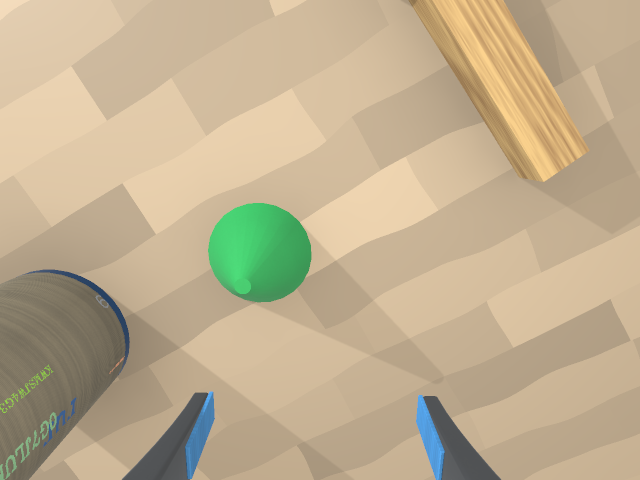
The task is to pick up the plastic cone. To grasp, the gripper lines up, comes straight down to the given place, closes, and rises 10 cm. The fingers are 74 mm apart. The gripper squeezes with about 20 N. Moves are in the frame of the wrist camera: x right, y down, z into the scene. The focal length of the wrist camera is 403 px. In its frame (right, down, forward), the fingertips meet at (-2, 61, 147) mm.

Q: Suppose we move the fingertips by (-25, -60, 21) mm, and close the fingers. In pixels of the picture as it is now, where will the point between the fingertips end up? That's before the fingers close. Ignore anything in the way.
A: (256, 242)

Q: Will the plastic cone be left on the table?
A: Yes.

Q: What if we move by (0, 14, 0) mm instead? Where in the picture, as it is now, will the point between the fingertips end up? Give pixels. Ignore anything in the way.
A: (315, 444)

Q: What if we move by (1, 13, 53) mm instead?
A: (319, 388)
